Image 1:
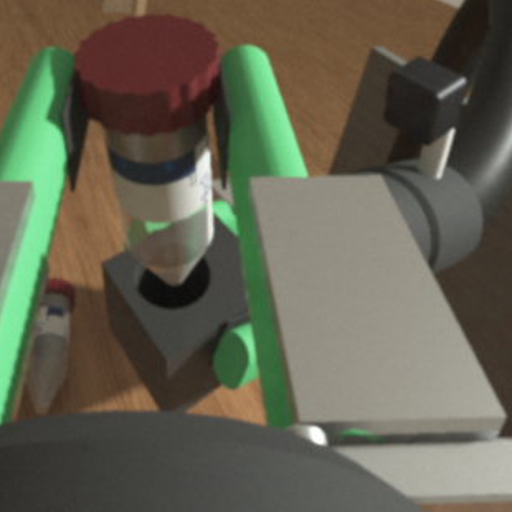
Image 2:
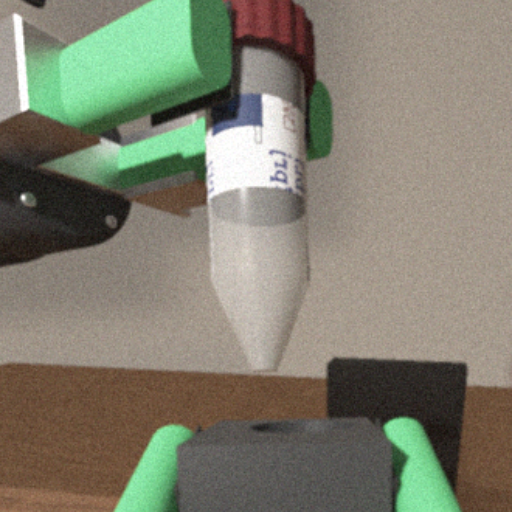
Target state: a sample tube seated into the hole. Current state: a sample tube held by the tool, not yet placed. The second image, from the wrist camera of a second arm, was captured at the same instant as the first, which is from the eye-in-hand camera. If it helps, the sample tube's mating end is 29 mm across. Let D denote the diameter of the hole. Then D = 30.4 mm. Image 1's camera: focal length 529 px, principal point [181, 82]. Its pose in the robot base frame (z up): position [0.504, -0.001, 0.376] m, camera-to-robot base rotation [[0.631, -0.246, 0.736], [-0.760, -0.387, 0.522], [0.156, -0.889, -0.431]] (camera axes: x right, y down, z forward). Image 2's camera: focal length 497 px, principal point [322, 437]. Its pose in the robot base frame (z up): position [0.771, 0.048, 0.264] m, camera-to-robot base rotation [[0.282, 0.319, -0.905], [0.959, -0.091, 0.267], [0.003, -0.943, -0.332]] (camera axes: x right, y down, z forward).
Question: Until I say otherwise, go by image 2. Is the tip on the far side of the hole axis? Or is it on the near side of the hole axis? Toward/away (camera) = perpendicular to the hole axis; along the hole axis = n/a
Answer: Far side

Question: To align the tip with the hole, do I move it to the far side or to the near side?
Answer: Near side

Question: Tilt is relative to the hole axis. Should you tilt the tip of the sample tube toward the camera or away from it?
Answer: away

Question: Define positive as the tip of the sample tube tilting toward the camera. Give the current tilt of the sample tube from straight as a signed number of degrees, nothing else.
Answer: 5.2

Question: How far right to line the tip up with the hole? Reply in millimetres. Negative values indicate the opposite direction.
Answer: +10.6

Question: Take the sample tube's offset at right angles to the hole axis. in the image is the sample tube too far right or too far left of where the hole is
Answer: too far left

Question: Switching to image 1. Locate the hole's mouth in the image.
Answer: [172, 274]

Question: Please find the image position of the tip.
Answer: [174, 275]

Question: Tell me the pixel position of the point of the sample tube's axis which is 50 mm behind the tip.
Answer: [162, 178]

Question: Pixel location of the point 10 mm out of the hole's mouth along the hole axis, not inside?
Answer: [172, 257]

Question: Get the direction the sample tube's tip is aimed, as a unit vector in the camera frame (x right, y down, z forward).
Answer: [0.06, 0.80, 0.60]

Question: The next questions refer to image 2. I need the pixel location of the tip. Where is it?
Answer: [264, 370]

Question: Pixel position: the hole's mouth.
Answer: [302, 426]

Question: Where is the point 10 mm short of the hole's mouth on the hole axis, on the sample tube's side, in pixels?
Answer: [301, 391]

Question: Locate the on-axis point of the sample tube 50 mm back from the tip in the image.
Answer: [258, 200]

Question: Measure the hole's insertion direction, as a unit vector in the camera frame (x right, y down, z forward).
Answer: [0.02, 0.99, 0.14]

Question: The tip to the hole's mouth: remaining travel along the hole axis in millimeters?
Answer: 16.2 mm

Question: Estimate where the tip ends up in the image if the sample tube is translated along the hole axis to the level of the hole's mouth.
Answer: [266, 424]

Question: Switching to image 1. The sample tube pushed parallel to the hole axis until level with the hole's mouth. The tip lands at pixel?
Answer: [174, 303]

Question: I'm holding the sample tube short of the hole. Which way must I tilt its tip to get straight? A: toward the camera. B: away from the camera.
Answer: A

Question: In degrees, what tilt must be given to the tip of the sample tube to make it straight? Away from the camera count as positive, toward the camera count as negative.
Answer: -3.3°
